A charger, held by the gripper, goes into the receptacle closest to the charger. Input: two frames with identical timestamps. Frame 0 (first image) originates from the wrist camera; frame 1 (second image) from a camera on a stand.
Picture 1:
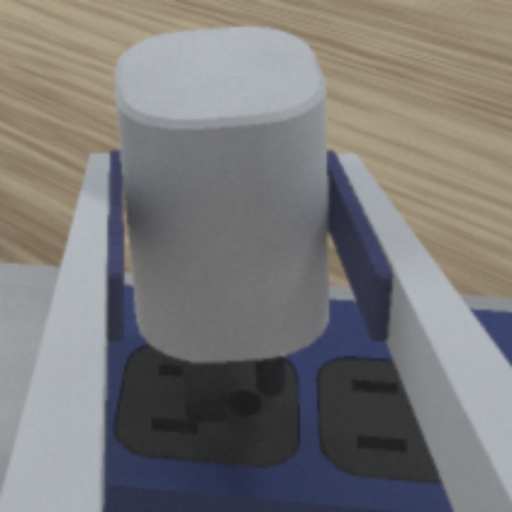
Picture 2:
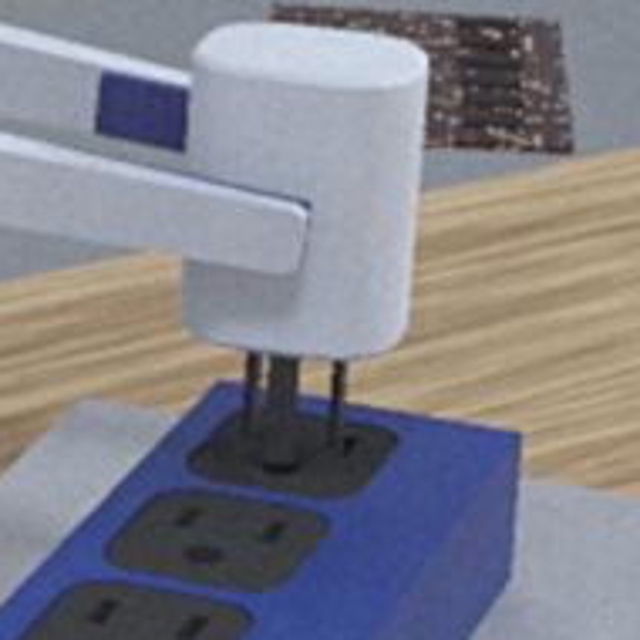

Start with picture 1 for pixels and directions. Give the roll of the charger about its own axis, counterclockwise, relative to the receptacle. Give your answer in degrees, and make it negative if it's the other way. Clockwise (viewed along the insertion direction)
8
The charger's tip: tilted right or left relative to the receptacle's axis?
Right
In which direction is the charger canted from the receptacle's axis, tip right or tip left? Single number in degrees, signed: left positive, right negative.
-4
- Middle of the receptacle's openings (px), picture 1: [208, 400]
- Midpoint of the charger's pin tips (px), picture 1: [234, 390]
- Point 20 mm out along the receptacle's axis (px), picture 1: [210, 300]
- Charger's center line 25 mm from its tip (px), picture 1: [227, 262]
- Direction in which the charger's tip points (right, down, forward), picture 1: [0.08, 0.92, 0.38]
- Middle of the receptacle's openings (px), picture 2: [293, 451]
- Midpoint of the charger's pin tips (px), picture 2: [285, 447]
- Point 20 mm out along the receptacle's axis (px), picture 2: [299, 324]
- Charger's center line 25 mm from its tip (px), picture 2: [296, 281]
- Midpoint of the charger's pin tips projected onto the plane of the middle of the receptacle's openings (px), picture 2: [284, 462]
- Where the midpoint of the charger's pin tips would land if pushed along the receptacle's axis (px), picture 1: [234, 401]
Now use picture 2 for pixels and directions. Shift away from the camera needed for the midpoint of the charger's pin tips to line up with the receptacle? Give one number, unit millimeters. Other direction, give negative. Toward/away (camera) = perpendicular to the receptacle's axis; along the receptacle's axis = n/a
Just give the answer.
4.1
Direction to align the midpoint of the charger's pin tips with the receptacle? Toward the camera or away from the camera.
Away
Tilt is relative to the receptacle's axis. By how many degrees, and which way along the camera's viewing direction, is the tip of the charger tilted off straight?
4° toward the camera
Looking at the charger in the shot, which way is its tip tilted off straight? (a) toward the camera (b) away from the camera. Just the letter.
a
